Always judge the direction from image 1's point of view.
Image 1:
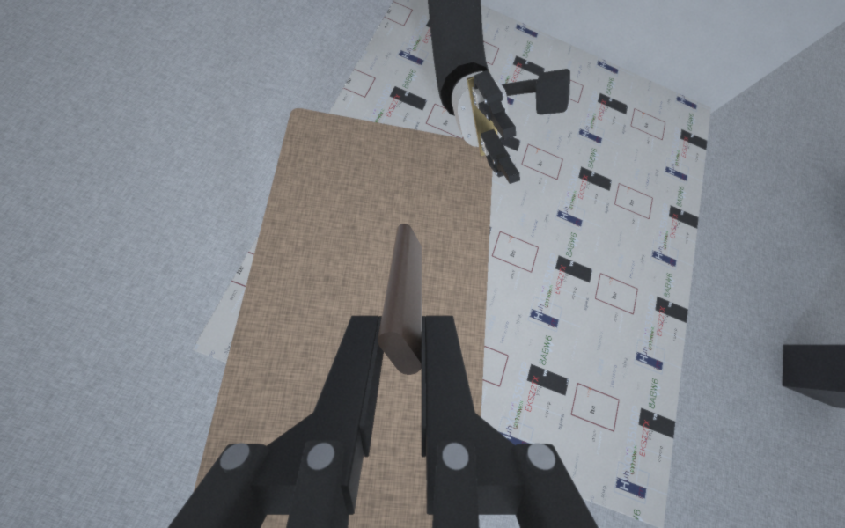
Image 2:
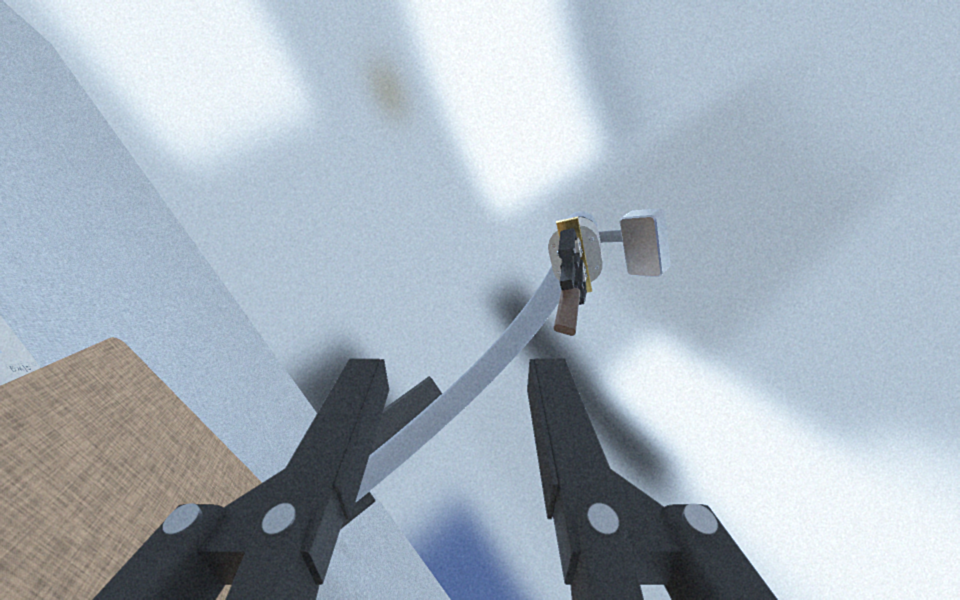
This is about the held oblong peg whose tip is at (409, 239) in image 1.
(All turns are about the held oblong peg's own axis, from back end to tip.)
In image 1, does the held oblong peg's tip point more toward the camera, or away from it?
Away
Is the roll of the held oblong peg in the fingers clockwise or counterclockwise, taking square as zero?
Counterclockwise
